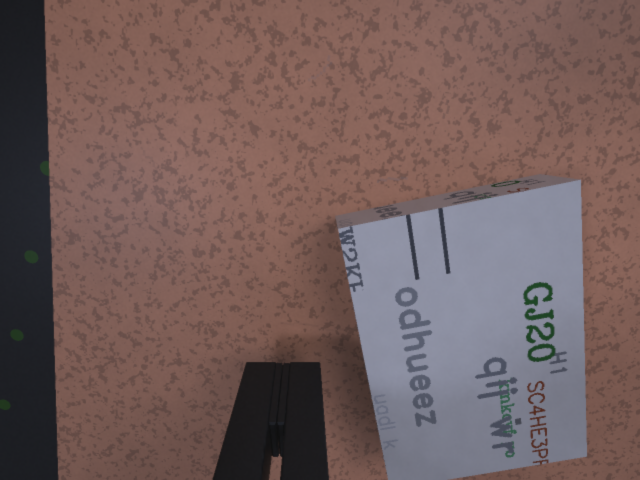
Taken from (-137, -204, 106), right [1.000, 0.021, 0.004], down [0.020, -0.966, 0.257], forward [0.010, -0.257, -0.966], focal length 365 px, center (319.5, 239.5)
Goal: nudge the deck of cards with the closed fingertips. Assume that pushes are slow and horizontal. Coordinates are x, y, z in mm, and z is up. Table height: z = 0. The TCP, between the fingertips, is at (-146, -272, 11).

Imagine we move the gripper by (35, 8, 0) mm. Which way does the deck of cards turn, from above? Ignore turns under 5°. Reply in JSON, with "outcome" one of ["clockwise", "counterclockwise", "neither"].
{"outcome": "neither"}

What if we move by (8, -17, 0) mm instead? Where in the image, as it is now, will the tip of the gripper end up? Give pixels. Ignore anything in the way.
(309, 427)
